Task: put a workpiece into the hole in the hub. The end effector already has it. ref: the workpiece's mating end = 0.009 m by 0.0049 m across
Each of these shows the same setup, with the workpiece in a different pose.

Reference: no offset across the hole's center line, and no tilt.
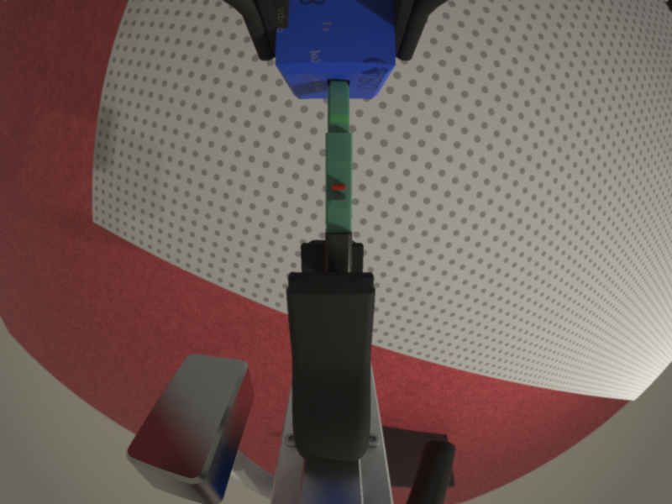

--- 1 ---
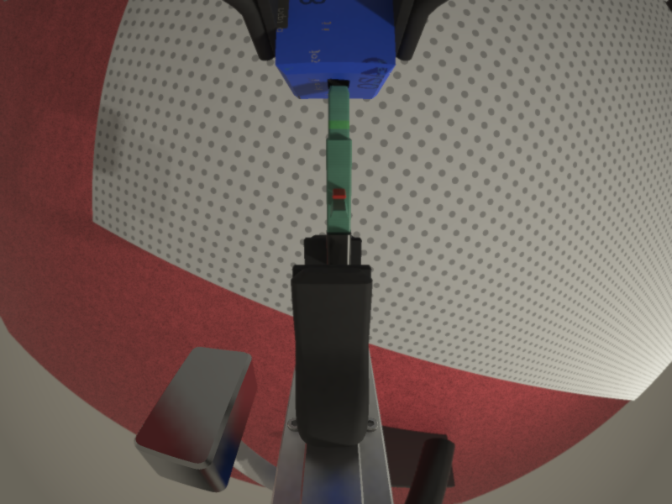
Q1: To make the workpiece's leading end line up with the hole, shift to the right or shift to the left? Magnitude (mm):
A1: 0.0 mm

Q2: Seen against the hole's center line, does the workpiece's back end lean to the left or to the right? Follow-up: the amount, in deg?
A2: 0°

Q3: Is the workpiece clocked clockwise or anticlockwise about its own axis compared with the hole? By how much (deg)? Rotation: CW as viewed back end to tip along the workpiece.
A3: 0°

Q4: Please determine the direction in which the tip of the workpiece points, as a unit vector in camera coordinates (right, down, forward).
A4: [0.00, -0.90, -0.43]

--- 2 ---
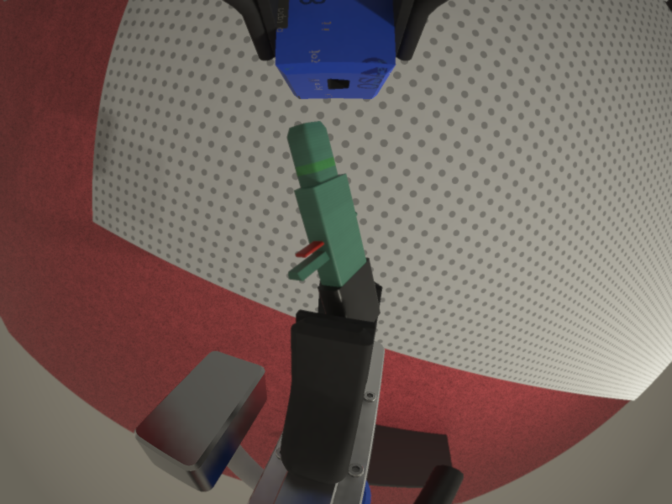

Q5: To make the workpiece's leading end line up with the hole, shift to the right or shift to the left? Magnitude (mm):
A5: 7.1 mm right

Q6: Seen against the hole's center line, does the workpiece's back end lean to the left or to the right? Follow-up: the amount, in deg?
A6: 14° right

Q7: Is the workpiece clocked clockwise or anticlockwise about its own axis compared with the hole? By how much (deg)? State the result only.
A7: 34° anticlockwise

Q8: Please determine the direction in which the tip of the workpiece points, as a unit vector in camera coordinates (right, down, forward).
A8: [-0.24, -0.90, -0.36]

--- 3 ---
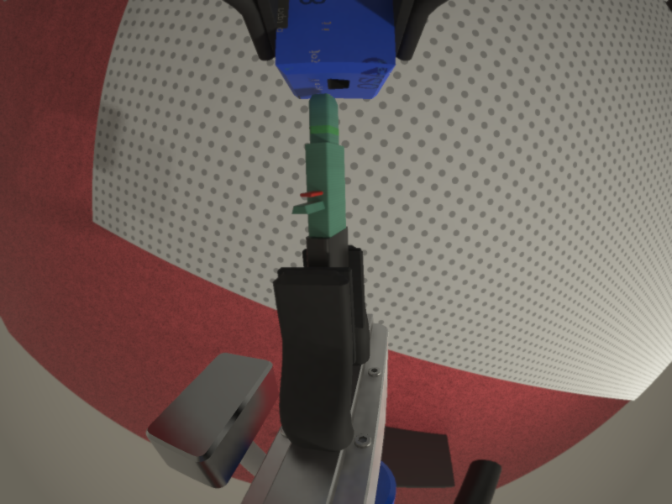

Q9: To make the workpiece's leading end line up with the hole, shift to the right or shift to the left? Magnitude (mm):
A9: 3.4 mm right

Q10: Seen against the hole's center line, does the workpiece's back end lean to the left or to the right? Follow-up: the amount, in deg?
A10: 2° right

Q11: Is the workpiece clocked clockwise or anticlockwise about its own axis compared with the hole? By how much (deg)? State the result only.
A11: 20° anticlockwise

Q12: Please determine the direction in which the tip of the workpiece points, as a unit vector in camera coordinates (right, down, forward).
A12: [-0.03, -0.96, -0.27]

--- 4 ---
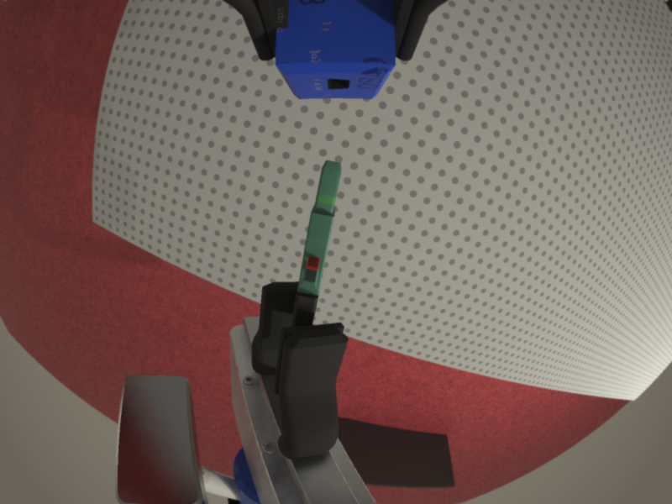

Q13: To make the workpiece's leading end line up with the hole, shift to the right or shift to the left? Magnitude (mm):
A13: 1.2 mm right

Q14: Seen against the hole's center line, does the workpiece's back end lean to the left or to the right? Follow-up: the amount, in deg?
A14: 12° left

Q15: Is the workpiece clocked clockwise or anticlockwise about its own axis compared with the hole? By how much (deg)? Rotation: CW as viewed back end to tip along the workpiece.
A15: 0°

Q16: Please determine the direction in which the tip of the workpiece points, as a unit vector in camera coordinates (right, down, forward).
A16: [0.20, -0.92, -0.34]

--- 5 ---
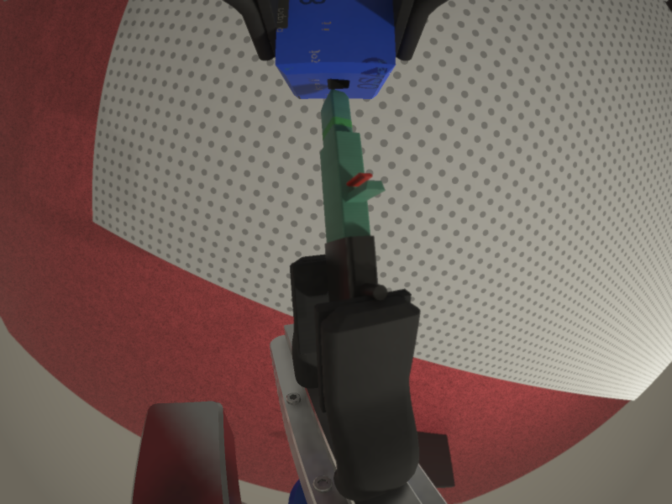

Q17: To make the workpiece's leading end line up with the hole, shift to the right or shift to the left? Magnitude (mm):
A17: 1.0 mm right

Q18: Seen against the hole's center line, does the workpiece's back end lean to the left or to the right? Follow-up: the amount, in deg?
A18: 5° right

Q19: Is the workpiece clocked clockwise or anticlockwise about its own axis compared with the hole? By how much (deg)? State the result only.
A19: 19° clockwise

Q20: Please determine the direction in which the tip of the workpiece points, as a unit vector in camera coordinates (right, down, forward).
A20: [-0.08, -1.00, 0.04]

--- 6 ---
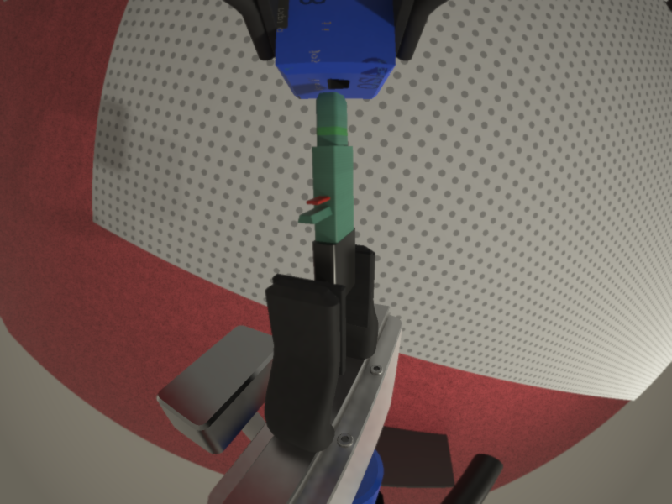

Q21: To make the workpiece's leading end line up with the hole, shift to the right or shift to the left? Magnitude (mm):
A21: 1.4 mm right

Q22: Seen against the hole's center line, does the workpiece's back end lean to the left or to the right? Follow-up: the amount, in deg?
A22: 1° right

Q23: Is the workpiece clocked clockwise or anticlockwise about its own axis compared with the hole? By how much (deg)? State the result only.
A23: 22° anticlockwise

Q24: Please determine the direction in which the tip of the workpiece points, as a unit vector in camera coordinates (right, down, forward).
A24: [-0.02, -0.94, -0.35]

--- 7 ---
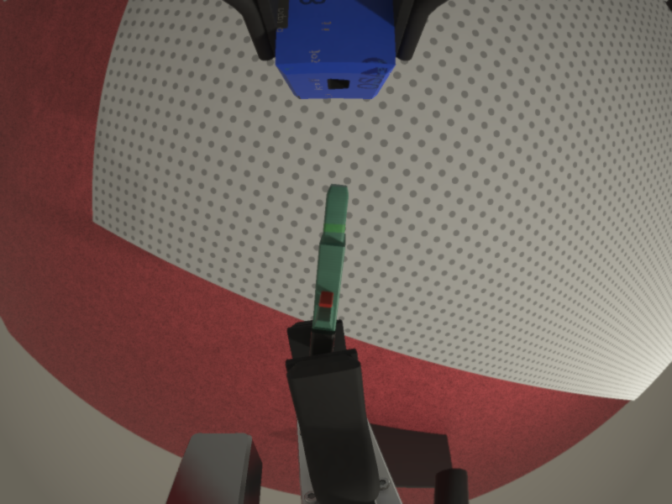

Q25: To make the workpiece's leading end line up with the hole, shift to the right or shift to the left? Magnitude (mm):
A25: 0.1 mm left

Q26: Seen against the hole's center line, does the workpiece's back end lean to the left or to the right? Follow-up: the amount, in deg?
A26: 6° left

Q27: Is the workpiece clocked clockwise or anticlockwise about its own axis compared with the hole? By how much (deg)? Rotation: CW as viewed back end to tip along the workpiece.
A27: 2° anticlockwise

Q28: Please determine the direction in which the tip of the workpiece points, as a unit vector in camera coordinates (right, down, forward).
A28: [0.10, -0.95, -0.30]
